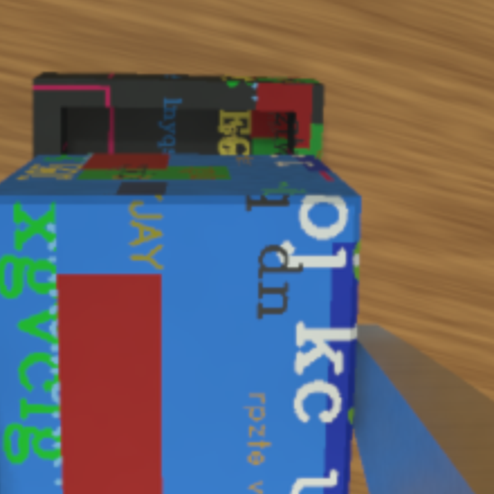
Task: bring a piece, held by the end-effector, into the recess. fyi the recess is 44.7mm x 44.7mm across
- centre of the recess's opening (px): (175, 223)
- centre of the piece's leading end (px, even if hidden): (176, 288)
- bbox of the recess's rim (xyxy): [60, 106, 296, 336]
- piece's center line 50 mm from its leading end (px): (171, 379)
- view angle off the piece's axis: 12.3 deg
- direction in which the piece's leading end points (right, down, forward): [0.02, -0.20, 0.98]
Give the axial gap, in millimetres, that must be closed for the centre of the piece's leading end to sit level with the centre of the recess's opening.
Unclear when looking along the axis: probably 21 to 44 mm. A side view would settle it.
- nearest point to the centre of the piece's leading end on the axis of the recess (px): (176, 273)
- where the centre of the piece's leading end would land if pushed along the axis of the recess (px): (175, 236)
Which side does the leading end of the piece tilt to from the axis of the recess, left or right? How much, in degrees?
right, 1.0 deg
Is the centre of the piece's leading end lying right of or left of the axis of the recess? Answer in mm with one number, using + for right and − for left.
0.0
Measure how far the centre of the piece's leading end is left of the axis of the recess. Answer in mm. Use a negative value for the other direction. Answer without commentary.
0.0
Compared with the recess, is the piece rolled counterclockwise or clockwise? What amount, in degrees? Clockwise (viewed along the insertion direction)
counterclockwise, 1.3 deg
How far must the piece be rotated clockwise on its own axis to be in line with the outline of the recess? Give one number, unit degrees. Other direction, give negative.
+1.3
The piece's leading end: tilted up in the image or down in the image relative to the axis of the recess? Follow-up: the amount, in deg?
down, 2.9 deg
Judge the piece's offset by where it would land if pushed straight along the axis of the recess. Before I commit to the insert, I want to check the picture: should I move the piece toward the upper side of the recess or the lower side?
Move it toward the upper side in the picture.
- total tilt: 3.0 deg
